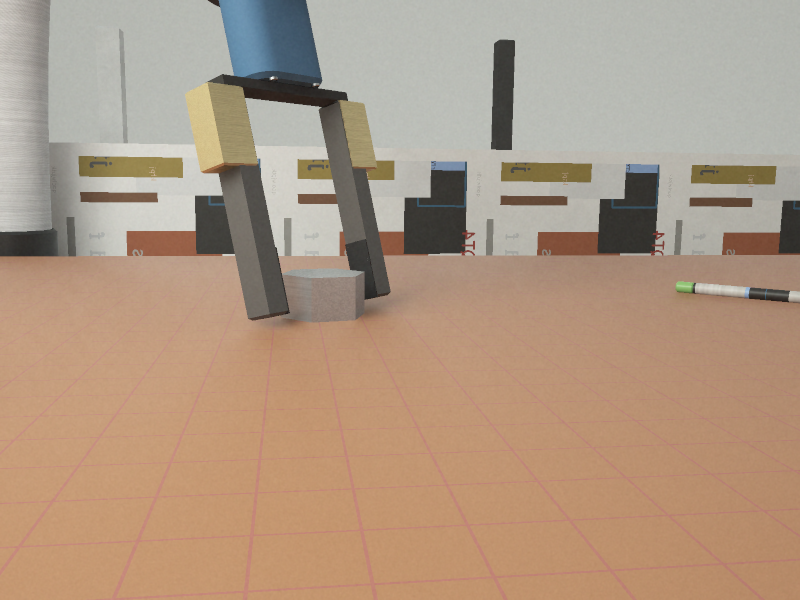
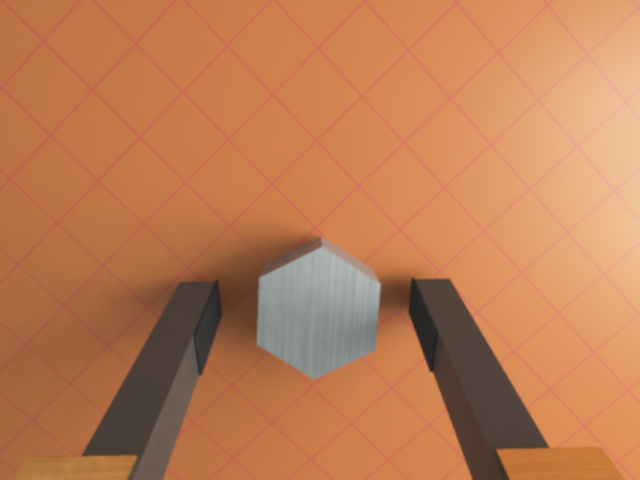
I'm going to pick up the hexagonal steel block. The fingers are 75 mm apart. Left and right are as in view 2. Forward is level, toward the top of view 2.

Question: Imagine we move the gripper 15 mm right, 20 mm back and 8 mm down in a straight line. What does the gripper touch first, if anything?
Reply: The table
